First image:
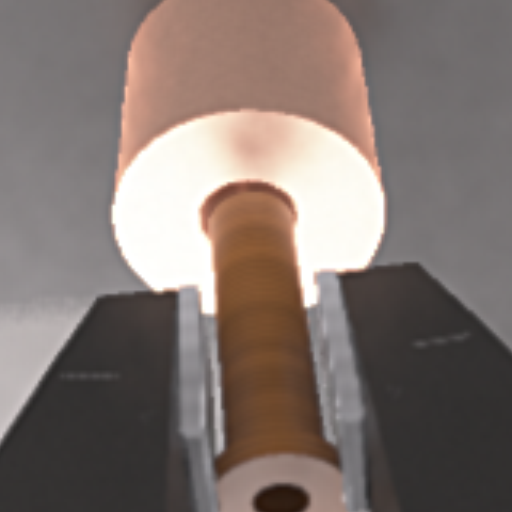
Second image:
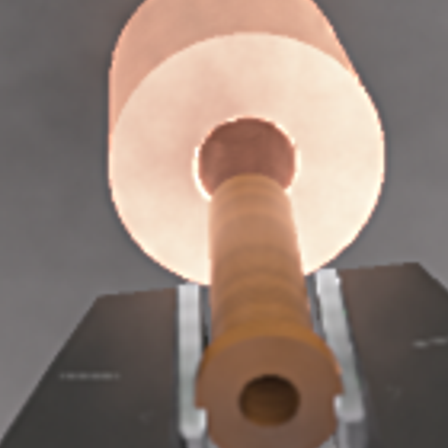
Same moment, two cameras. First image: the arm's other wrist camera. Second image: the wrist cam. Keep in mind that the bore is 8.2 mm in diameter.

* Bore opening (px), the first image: [248, 220]
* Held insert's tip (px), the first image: [251, 224]
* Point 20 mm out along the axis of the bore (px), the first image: [254, 401]
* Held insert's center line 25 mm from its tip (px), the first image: [278, 472]
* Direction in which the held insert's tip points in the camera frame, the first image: [-0.02, -0.61, 0.79]
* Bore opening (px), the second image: [246, 166]
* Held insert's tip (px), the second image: [249, 212]
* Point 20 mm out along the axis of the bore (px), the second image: [273, 277]
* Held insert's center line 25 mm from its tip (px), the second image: [267, 380]
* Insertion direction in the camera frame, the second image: [-0.03, -0.37, 0.93]
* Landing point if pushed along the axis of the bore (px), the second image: [245, 195]
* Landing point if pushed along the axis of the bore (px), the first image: [250, 196]
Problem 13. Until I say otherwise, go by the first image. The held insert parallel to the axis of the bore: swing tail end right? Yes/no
No
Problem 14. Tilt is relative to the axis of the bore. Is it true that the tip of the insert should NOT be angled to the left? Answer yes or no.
yes
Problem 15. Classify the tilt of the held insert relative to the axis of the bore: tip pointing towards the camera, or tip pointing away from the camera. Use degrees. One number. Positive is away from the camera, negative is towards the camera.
0
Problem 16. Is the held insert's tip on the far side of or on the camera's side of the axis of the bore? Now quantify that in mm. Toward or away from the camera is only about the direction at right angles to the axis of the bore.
Camera's side, 2.6 mm
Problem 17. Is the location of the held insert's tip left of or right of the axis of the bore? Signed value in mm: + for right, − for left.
0.2
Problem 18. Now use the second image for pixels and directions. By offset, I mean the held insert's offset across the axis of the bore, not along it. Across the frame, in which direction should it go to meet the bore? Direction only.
right
